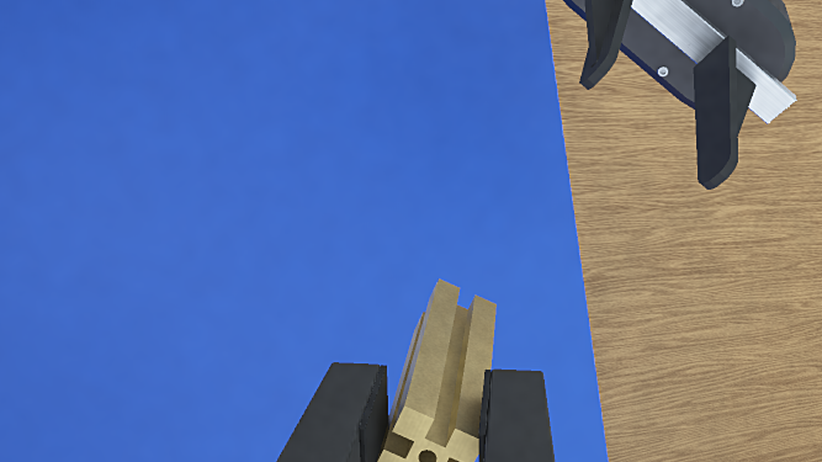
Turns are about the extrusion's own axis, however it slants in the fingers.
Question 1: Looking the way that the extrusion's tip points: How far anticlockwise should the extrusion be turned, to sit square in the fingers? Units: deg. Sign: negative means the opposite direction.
24
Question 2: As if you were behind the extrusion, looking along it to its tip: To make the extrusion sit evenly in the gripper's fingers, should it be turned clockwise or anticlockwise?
Anticlockwise
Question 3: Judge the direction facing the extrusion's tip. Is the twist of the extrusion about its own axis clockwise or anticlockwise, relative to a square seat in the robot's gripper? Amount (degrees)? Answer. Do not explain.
Anticlockwise, 24°
